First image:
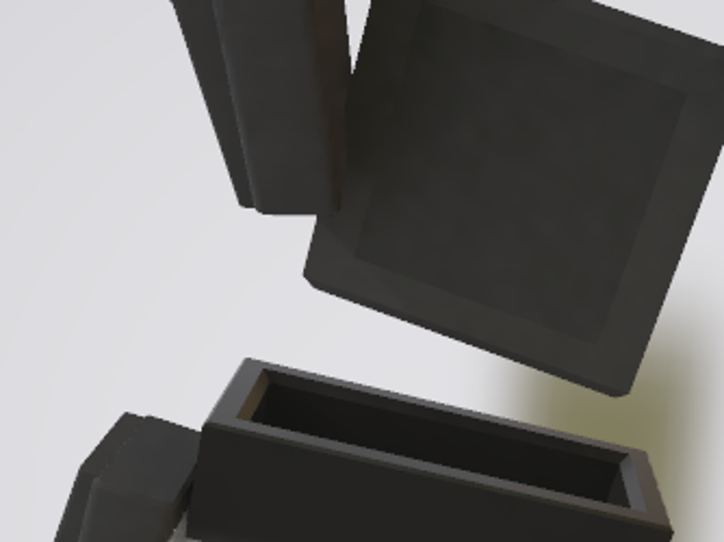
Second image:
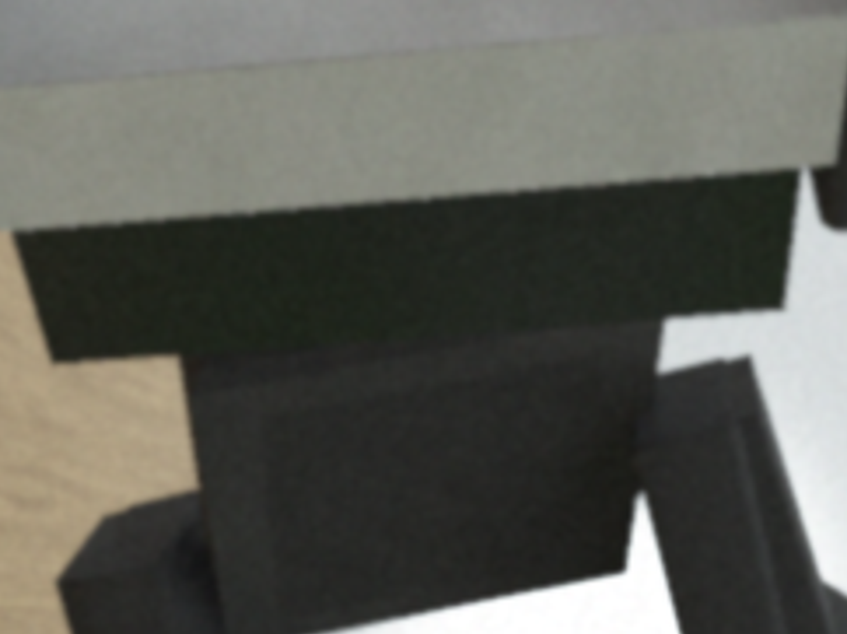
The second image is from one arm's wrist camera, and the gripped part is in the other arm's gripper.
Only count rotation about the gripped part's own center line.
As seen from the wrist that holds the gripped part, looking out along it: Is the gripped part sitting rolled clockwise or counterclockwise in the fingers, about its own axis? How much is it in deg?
clockwise, 10.7°
